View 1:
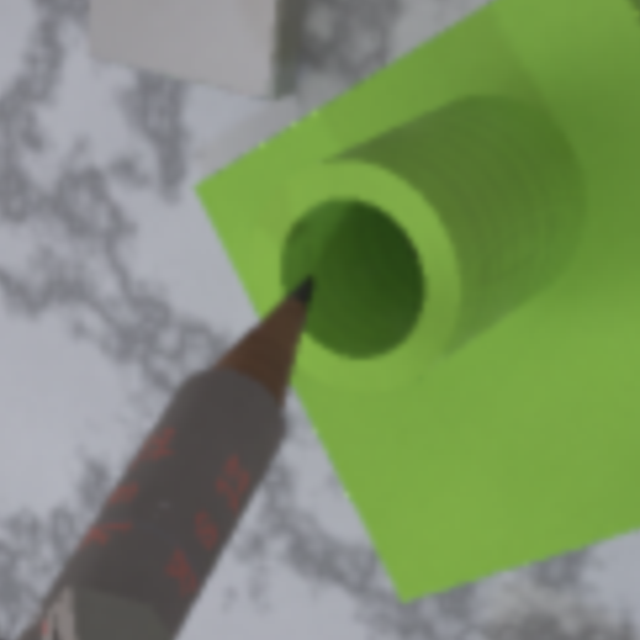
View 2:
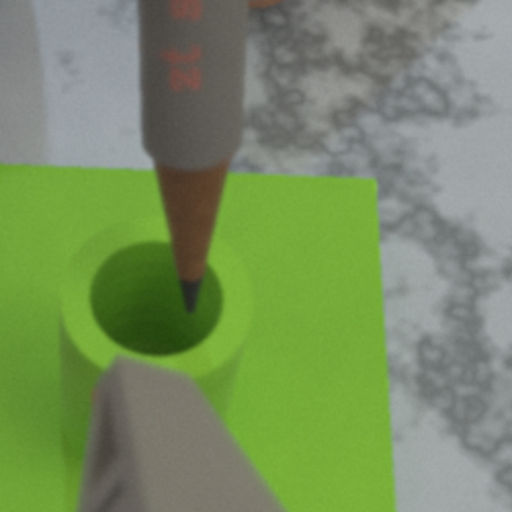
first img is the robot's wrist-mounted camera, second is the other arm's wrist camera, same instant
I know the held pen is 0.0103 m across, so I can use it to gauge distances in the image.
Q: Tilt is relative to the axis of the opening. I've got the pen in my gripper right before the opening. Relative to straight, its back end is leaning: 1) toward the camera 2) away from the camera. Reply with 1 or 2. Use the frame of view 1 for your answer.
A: 1
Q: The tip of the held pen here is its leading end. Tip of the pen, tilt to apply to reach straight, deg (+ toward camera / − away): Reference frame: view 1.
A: 4°
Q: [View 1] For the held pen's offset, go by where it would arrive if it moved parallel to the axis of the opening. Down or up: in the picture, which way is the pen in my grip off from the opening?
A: up
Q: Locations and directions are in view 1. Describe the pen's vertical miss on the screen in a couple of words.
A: Too far up
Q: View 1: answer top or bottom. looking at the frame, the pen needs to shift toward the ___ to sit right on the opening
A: bottom
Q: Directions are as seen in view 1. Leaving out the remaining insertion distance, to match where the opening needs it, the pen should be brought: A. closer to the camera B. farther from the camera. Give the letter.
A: A
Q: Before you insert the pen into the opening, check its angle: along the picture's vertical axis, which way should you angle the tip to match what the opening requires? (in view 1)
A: Down
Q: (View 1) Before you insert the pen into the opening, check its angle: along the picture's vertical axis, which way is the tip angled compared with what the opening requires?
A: Up
